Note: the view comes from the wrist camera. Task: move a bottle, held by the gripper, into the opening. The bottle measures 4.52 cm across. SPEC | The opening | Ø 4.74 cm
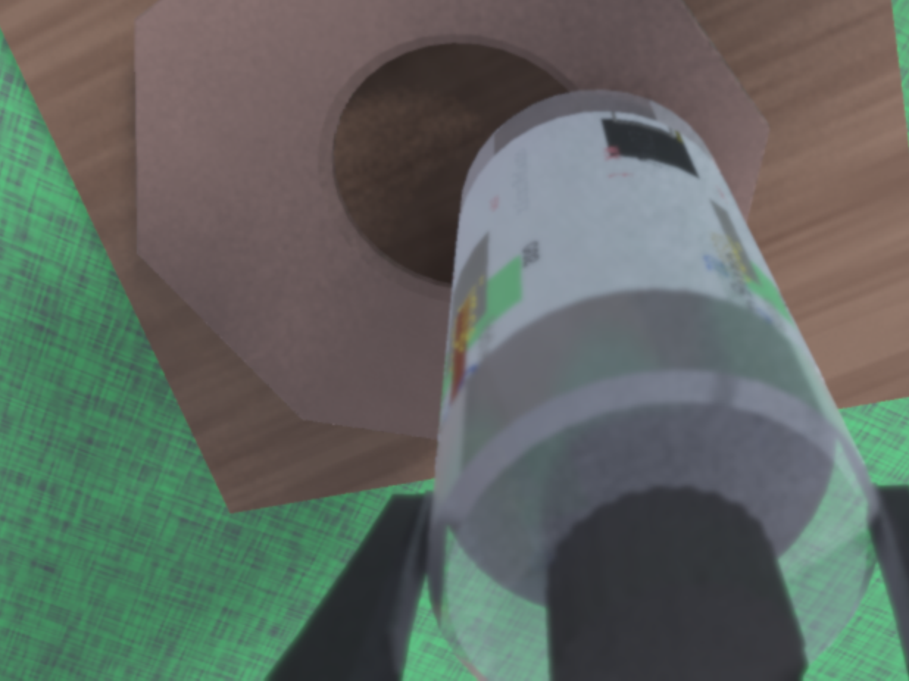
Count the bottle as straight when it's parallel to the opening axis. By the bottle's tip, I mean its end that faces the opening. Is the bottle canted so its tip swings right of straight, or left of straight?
Left
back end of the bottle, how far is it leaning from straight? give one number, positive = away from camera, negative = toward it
-3°
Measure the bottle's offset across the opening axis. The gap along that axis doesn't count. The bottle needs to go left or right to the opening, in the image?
Left
